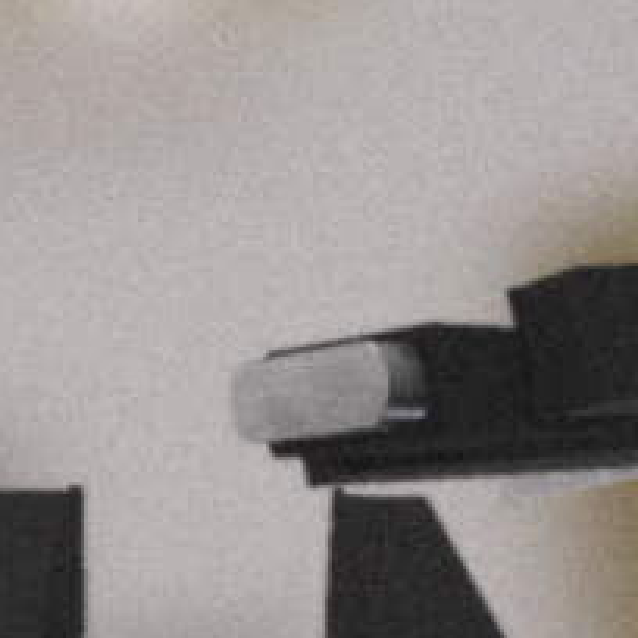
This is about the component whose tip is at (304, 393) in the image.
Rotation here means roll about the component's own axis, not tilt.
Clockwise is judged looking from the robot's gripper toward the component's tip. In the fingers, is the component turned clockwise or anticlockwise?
anticlockwise
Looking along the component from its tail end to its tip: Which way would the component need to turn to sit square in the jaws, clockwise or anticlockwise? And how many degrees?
8° clockwise
